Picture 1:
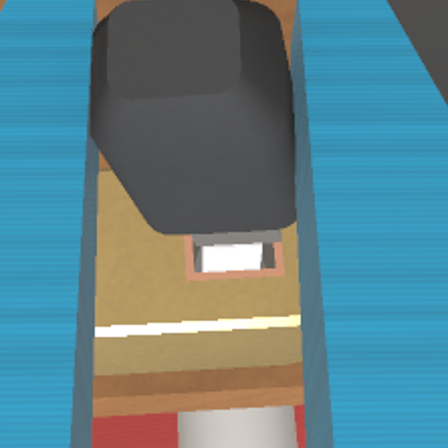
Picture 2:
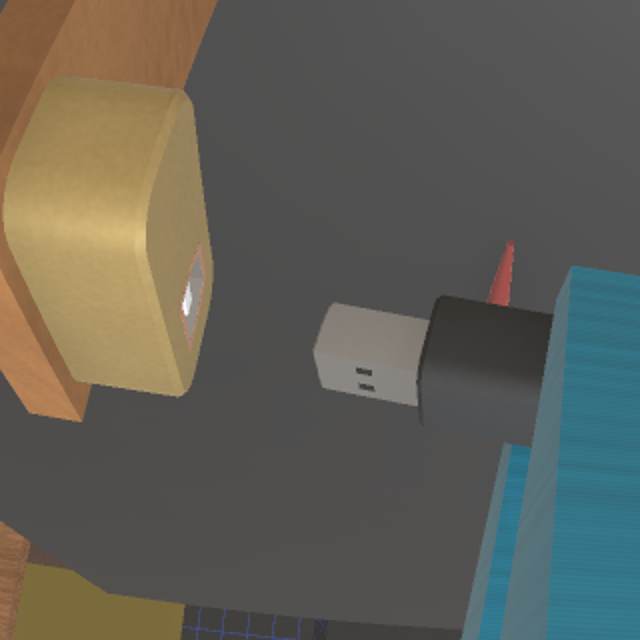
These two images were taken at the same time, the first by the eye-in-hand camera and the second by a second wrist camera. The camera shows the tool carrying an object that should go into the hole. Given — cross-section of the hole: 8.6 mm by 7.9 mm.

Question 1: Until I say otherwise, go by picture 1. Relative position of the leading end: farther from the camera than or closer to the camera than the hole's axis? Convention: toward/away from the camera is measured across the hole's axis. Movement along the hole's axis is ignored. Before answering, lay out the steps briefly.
Picture 1: leading end at (237, 207), hole at (232, 235)
Picture 2: leading end at (325, 342), hole at (193, 294)
Let g be the gap along the axis, d the offset away from picture 1's camera, and s the offset to the right in picture 1
s ≈ 0.3 mm
In picture 1 it looks 2.7 mm out along the axis: 0.38 g + 0.92 d = 2.7
In picture 2 it looks 15.5 mm out along the axis: 0.98 g + 0.12 d + 0.16 s = 15.5
Solving: g = 16.2 mm, d = -3.8 mm
=> Closer
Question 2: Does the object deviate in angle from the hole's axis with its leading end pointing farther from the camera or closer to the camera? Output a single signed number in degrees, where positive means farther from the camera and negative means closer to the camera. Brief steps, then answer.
Leading end at (237, 207)
30 mm back along its center line: (195, 100)
If it were straight, that would be at (250, 47)
The difference has a component of 53.3 px closer to the camera
At about 11.55 px/mm, that's 53.3 / 11.55 = 4.6 mm
Its rear end leans asin(4.6 / 30) = 9° that way, so its leading end points farther from the camera
=> 9
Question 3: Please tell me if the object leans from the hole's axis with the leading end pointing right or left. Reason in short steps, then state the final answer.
Leading end at (237, 207)
30 mm back along its center line: (195, 100)
If it were straight, that would be at (250, 47)
The difference has a component of 50.9 px left
At about 13.22 px/mm, that's 50.9 / 13.22 = 3.9 mm
Its rear end leans asin(3.9 / 30) = 7° that way, so its leading end points right
=> Right
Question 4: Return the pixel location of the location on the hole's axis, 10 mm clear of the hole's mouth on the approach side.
(235, 196)
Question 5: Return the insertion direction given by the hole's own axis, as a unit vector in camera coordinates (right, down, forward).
[-0.01, 0.55, 0.84]
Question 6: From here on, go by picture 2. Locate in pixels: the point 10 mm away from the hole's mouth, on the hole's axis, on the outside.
(277, 306)
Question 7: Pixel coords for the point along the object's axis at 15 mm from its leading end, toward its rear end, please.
(454, 366)
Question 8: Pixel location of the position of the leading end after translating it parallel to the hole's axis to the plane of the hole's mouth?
(186, 322)
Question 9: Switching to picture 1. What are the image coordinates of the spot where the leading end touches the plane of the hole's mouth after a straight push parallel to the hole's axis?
(233, 269)
